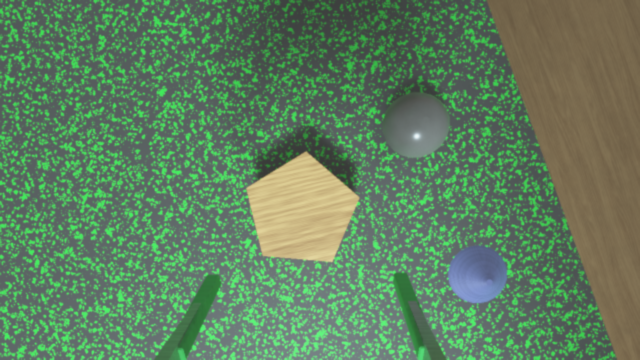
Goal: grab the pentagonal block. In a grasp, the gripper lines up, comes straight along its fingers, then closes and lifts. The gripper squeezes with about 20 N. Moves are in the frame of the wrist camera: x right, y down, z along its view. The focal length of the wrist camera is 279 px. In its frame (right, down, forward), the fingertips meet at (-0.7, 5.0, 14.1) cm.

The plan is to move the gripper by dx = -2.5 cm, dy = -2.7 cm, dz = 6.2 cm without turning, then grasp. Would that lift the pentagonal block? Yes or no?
No
